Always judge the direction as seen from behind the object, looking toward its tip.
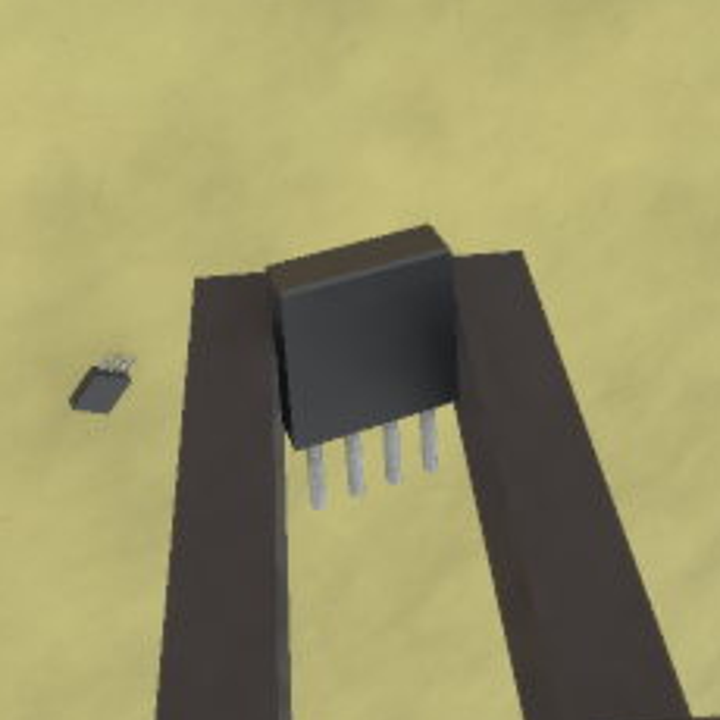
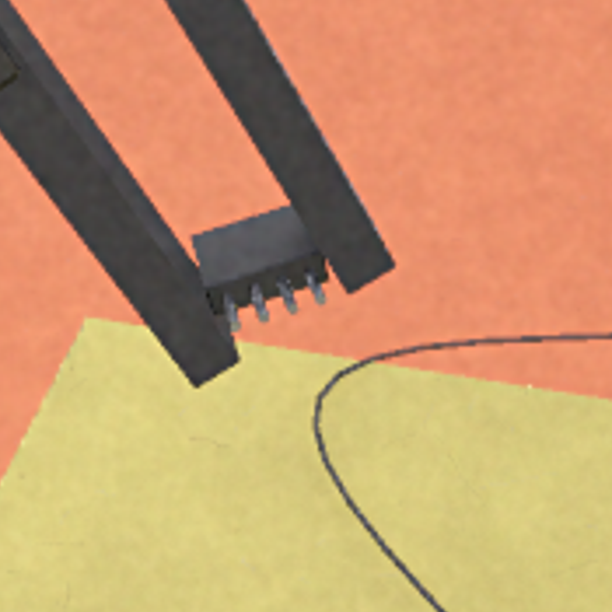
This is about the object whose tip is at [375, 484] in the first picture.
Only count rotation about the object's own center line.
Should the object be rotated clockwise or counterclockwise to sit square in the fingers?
Clockwise
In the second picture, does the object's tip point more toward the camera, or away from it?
Toward
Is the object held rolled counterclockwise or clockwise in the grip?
Counterclockwise
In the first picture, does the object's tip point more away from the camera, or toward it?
Away
